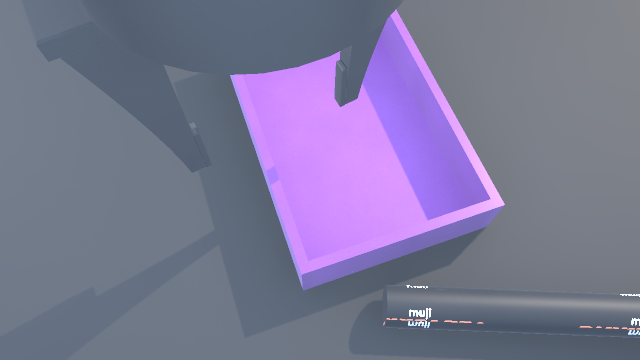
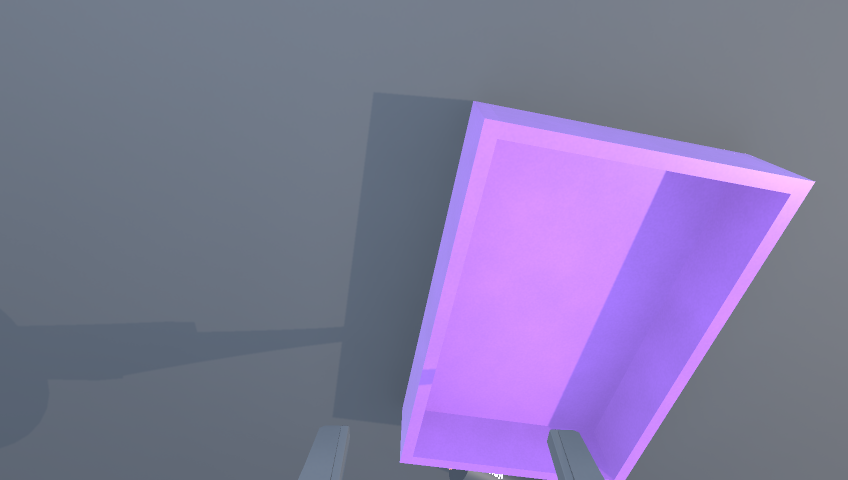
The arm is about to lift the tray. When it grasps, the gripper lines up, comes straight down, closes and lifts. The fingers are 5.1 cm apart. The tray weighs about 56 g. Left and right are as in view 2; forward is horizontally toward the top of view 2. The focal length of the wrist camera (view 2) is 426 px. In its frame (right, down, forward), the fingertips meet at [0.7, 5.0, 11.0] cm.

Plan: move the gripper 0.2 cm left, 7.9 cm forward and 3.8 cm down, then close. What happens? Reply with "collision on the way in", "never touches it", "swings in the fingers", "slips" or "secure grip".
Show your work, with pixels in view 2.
Open fingertips: [340, 84] and [542, 91]
Their height above the table: 0.9 cm
Way in: clear.
Between the pads: nothing. They close 0.2 cm to the side of it.
Answer: never touches it

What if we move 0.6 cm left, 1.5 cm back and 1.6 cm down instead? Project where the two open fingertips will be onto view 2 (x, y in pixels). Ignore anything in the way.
[340, 420] and [506, 423]

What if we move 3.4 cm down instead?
[365, 342] and [520, 346]

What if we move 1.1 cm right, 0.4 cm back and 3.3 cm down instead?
[397, 354] and [551, 358]

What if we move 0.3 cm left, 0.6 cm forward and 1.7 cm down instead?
[347, 365] and [524, 369]
